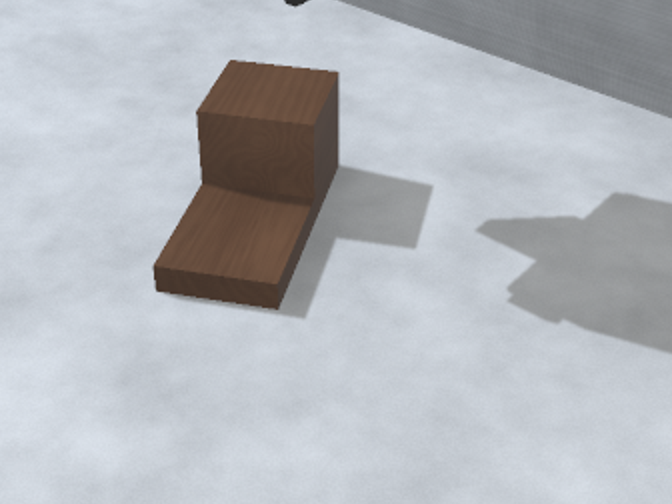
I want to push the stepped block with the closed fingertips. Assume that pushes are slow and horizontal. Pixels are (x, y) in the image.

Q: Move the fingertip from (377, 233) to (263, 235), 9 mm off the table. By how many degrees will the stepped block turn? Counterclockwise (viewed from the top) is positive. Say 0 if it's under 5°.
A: -24
